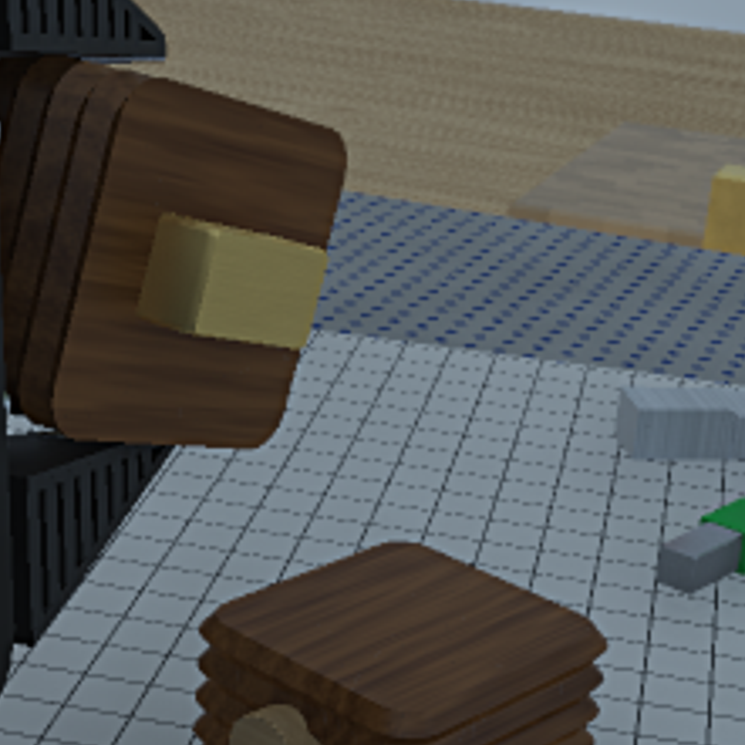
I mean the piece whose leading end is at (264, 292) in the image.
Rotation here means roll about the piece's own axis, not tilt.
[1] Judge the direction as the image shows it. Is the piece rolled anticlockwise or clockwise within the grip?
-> clockwise
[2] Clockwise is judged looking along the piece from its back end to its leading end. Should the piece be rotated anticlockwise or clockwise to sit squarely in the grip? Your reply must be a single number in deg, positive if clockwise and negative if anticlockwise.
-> +11
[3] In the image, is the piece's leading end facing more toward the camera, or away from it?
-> toward
